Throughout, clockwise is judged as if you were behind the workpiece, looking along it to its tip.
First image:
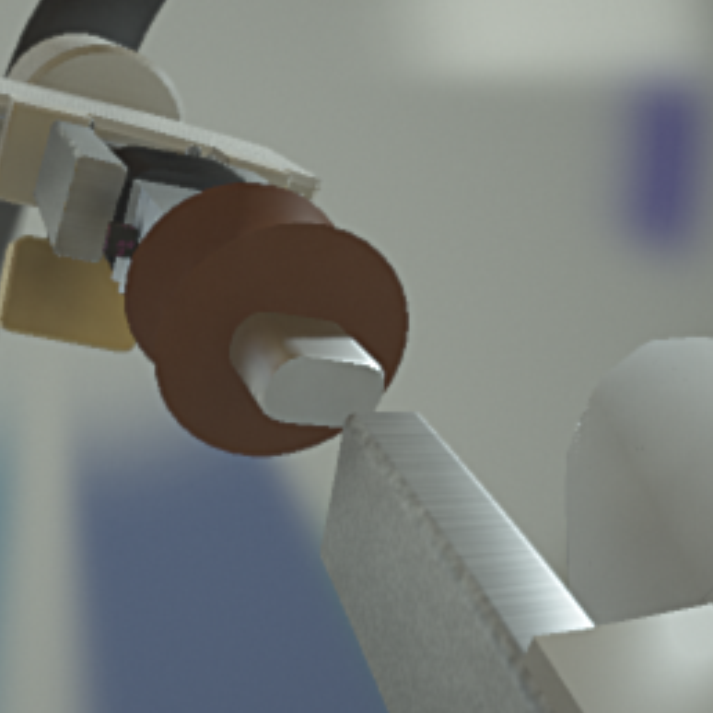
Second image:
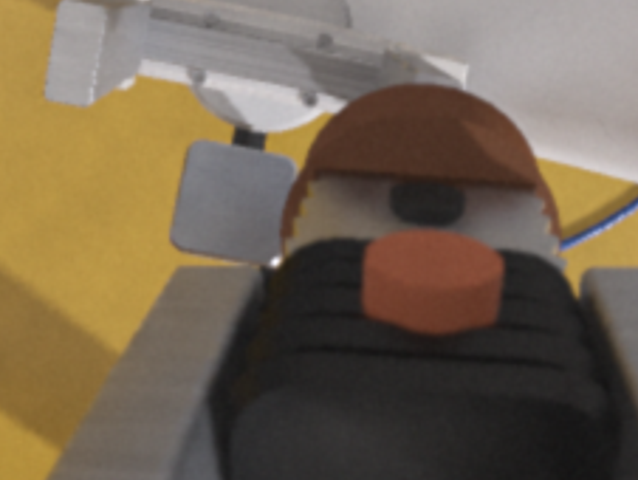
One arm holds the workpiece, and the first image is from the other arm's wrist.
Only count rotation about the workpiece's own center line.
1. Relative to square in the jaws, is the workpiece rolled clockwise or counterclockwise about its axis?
clockwise
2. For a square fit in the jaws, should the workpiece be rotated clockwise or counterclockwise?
counterclockwise
